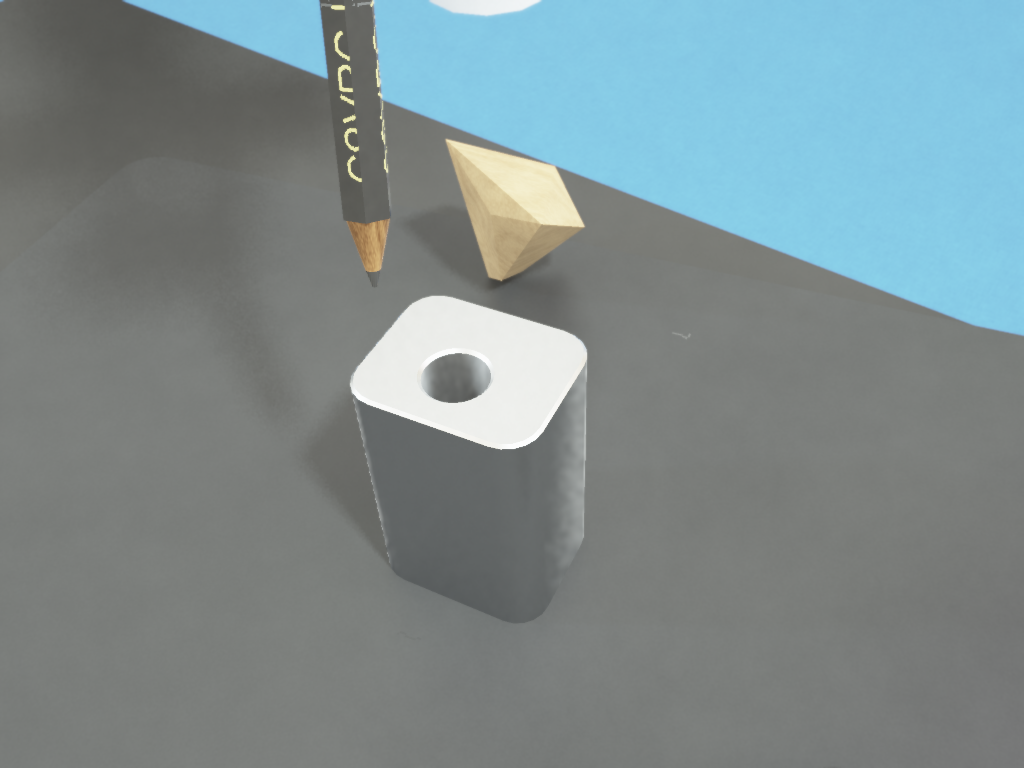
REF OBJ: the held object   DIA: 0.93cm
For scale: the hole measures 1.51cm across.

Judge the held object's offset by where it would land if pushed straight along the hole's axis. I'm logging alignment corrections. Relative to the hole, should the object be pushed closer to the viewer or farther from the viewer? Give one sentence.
It should be pushed farther from the viewer.

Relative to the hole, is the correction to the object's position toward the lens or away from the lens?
Away from the lens

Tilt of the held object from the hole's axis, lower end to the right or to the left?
left

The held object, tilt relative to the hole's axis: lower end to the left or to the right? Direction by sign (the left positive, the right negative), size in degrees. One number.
3

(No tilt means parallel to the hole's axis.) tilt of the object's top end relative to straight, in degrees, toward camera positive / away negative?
-17°

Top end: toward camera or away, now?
away
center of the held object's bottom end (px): x=374, y=286
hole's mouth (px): x=455, y=374
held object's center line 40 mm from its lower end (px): x=352, y=57
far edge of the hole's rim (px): x=451, y=351
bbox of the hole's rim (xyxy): [420, 350, 490, 400]
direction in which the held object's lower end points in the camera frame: [0.03, 0.88, 0.47]
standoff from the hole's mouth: 34.8 mm
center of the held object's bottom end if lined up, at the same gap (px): x=440, y=244
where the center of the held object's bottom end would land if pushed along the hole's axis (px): x=398, y=416
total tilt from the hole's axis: 17°
